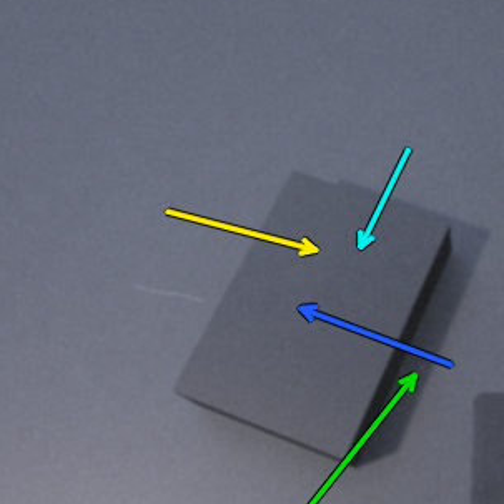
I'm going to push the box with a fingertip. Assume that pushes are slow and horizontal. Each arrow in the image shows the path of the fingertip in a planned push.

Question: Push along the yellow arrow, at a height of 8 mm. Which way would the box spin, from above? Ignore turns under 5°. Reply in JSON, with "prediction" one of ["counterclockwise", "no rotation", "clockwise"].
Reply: {"prediction": "clockwise"}

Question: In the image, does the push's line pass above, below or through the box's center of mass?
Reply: Above it
